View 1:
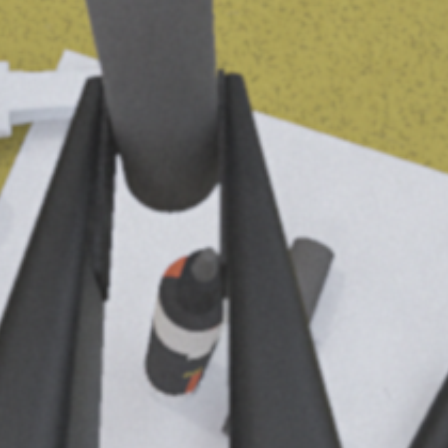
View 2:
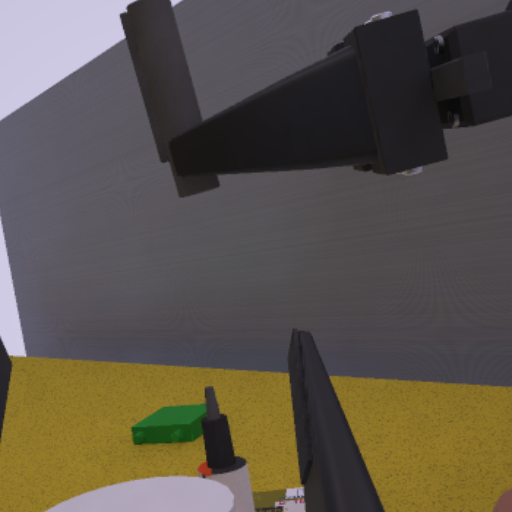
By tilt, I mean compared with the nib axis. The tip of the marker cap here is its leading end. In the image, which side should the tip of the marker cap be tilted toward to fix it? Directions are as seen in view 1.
Left
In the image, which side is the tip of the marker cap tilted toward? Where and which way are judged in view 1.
Right
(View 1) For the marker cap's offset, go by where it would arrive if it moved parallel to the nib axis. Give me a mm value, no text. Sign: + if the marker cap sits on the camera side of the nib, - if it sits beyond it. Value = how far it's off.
10.2
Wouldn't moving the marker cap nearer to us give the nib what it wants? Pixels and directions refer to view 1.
No
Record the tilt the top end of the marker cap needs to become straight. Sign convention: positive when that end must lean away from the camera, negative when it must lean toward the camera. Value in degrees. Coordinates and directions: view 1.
-4°
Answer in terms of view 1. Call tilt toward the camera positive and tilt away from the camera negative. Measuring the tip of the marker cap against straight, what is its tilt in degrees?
+4°
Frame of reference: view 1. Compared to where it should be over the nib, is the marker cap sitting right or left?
left
